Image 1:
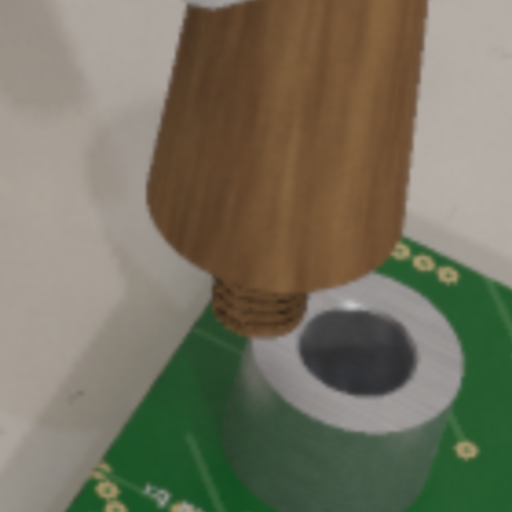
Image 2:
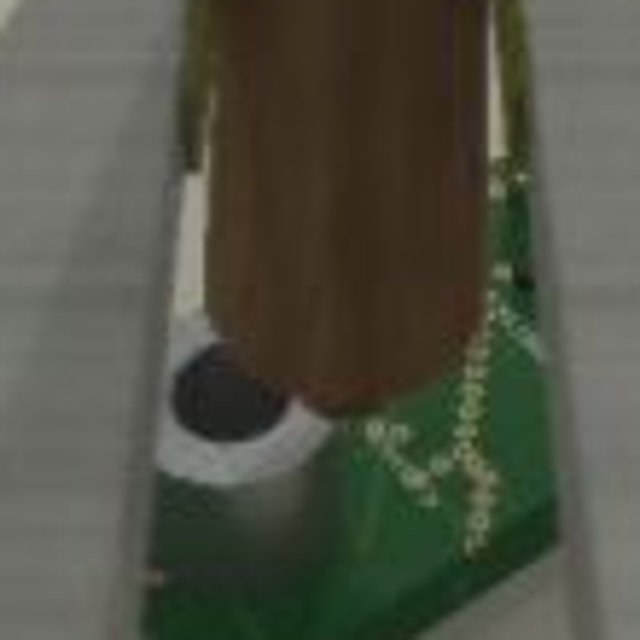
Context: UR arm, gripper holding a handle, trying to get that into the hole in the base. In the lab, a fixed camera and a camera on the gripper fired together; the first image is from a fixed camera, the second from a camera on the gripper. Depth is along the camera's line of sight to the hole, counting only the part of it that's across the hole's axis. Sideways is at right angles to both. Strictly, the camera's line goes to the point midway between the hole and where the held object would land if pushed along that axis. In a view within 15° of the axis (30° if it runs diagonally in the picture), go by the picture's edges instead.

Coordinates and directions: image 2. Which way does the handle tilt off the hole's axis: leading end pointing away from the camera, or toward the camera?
away
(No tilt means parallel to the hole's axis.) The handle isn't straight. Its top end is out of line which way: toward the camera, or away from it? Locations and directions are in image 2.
toward
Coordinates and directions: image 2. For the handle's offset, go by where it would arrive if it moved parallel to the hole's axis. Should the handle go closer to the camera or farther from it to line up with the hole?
Farther
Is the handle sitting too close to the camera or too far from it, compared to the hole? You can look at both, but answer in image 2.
Too close
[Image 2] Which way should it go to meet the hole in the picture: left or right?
Left
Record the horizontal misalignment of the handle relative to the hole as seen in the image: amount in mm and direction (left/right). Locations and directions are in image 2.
9 mm right
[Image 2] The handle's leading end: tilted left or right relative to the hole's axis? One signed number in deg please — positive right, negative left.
-1
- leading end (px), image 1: (257, 308)
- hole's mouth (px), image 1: (357, 349)
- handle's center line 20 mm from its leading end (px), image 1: (287, 129)
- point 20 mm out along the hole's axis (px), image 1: (409, 192)
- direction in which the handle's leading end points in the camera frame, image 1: [-0.01, 0.75, 0.66]
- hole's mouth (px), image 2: (231, 391)
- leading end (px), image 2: (341, 379)
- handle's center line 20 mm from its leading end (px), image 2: (346, 208)
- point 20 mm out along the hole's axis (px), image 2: (223, 203)
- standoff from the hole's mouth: 5 mm
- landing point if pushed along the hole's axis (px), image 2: (342, 425)
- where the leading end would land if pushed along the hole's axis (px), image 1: (245, 347)
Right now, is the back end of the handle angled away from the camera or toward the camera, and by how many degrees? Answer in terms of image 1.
Away from the camera, 4 degrees
